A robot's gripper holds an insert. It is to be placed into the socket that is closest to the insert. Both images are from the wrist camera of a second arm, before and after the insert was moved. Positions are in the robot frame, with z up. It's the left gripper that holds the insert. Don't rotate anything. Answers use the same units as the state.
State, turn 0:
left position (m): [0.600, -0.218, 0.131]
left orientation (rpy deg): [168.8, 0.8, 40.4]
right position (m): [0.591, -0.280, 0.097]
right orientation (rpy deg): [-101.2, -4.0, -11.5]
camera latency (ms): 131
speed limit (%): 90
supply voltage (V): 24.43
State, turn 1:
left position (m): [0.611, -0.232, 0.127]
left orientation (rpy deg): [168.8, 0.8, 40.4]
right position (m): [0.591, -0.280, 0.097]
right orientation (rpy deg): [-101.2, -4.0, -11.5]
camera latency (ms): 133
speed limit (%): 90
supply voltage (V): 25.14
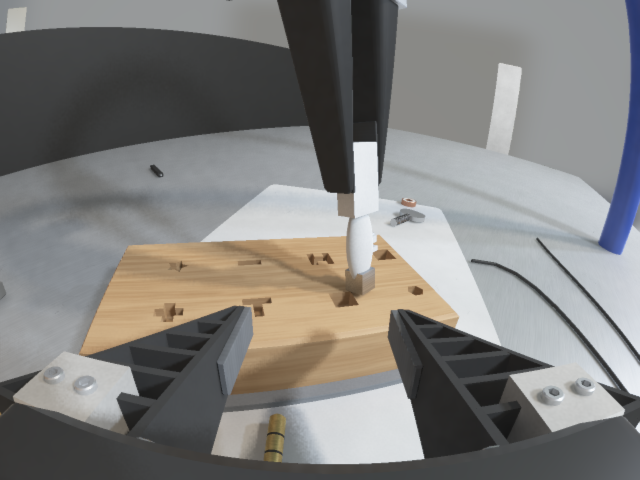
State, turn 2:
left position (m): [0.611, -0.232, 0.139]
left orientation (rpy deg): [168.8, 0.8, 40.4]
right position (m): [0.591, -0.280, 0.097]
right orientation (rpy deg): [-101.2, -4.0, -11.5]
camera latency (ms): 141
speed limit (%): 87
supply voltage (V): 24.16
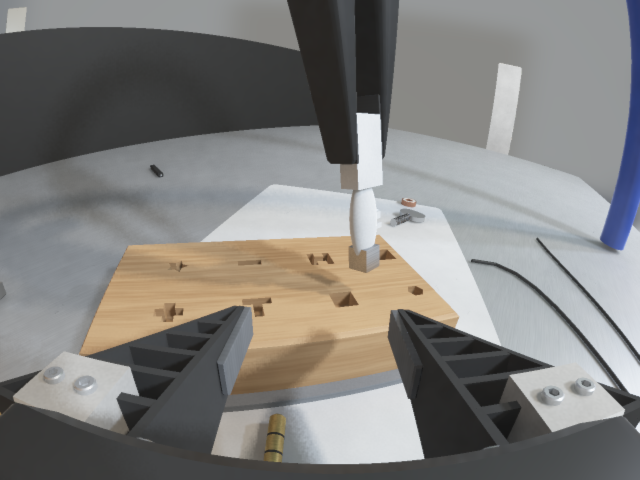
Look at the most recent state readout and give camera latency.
141 ms
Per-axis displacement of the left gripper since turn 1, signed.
[0.000, 0.000, 0.012]
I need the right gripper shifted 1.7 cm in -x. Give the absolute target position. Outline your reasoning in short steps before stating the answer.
Now at [0.591, -0.280, 0.097]
Move by [-0.017, 0.000, 0.000]
x: 0.591 - 0.017 = 0.574
y: -0.280 + 0.000 = -0.280
z: 0.097 + 0.000 = 0.097
Answer: [0.574, -0.280, 0.097]
